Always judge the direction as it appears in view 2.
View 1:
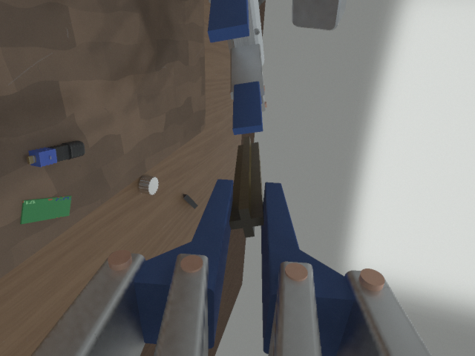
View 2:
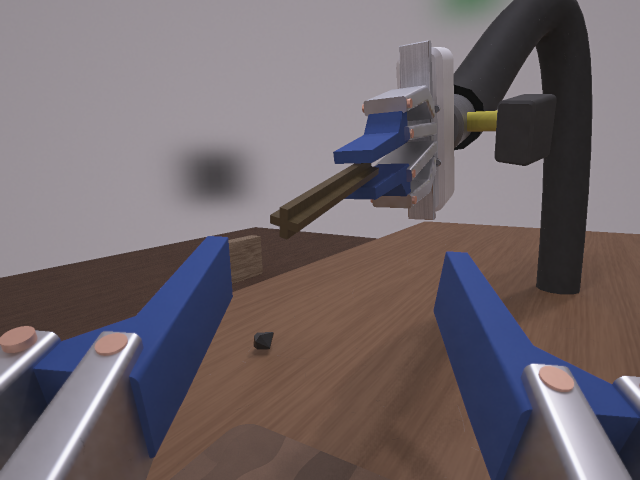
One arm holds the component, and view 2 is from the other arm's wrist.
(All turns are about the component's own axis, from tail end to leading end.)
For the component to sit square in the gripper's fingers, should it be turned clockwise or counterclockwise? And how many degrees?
14° counterclockwise
